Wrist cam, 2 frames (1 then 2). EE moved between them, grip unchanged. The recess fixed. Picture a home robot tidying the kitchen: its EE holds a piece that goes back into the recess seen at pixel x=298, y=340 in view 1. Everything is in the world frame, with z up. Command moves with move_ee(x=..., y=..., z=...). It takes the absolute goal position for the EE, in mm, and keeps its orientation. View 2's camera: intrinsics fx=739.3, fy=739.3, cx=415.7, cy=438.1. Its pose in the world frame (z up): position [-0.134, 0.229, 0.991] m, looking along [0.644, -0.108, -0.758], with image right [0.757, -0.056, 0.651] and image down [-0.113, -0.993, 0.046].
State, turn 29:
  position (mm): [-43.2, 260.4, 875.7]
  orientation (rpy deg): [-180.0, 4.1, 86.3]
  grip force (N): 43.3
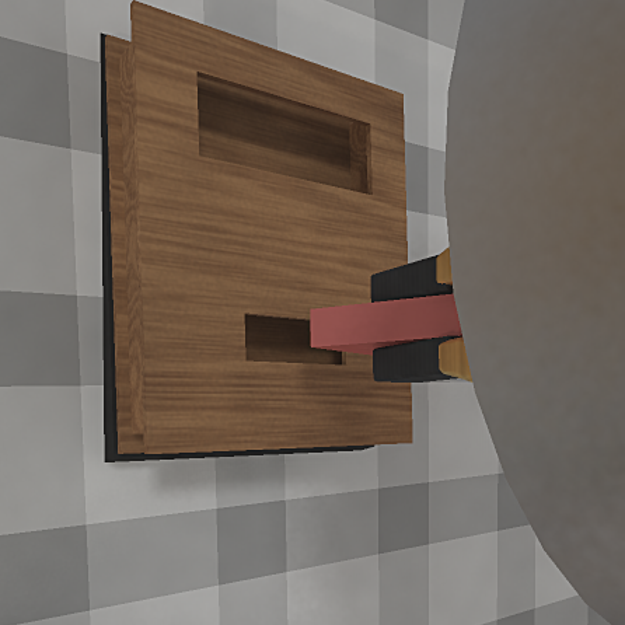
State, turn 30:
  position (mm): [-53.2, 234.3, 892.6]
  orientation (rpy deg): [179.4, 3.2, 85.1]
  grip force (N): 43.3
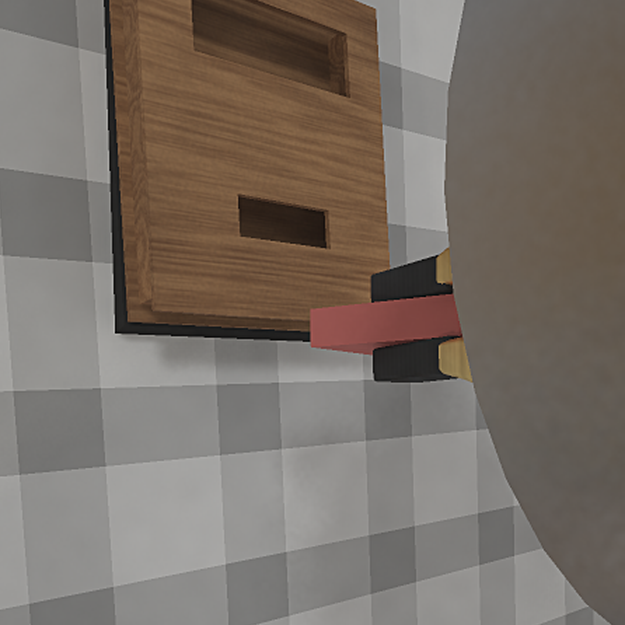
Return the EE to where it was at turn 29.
move_ee(x=-43.2, y=260.4, z=875.7)
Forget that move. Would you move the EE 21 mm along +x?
move_ee(x=-32.2, y=234.3, z=892.6)
